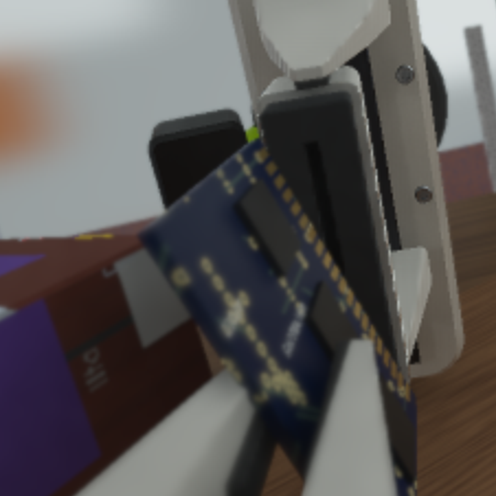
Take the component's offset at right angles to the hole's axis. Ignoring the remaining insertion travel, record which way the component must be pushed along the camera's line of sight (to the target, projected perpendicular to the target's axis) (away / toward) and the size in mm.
Away, 6.0 mm
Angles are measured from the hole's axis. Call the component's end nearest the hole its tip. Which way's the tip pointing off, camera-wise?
Away from the camera.
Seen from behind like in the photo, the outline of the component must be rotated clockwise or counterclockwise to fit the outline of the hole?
clockwise
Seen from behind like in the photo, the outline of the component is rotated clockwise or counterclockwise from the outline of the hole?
counterclockwise
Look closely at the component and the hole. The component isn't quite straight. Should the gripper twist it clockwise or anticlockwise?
clockwise
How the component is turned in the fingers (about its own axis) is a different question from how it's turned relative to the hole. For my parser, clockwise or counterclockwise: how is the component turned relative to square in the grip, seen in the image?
counterclockwise
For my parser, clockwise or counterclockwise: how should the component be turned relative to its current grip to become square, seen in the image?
clockwise
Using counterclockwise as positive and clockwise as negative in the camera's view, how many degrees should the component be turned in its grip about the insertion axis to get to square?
-29°
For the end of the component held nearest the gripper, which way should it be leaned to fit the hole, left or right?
right
